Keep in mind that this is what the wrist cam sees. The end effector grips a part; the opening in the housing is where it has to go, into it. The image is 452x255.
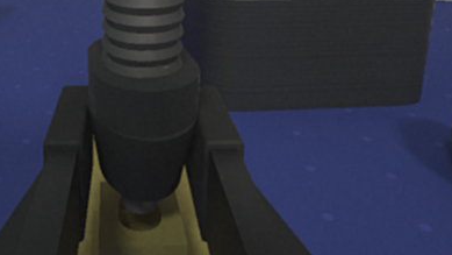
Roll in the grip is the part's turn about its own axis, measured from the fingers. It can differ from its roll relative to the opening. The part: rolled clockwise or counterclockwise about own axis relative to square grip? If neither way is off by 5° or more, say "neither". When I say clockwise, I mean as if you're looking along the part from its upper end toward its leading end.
counterclockwise
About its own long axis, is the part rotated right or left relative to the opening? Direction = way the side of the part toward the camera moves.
right
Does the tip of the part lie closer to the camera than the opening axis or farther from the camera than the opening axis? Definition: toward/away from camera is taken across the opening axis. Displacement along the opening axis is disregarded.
farther
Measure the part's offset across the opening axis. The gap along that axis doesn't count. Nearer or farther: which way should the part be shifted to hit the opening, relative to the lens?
Nearer
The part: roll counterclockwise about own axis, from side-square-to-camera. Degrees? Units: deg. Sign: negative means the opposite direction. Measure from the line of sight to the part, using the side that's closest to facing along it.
14
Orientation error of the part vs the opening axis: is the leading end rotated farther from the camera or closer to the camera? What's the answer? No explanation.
farther
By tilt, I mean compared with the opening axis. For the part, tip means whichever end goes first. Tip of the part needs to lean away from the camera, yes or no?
No
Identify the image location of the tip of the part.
(138,194)
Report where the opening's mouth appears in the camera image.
(139,210)
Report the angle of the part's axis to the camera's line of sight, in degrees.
51°
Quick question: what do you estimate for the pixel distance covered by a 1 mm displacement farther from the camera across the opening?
2.8
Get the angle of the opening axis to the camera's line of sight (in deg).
54°
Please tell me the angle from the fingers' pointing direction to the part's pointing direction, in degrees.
85°
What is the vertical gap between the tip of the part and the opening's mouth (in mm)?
2.2 mm
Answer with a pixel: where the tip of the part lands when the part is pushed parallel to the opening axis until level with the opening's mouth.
(138,203)
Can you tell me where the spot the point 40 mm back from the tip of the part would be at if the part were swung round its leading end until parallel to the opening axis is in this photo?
(139,28)
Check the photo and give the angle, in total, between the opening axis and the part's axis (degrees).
5°
